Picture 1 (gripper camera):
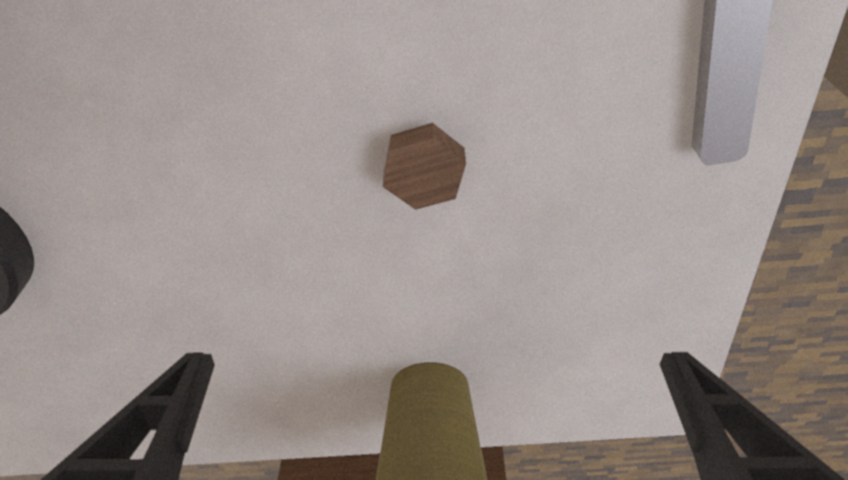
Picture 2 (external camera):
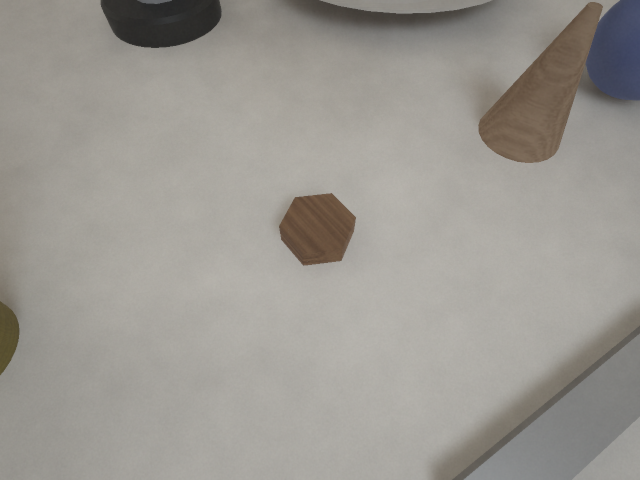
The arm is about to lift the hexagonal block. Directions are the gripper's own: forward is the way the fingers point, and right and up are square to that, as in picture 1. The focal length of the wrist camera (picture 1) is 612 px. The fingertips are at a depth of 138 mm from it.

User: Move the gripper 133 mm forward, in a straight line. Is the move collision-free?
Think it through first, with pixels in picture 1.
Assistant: Path of the gripper's tip: (438, 357) to (429, 89)
Height above the table: 149 mm to 17 mm
Nothing is in the way.
Answer: Yes.
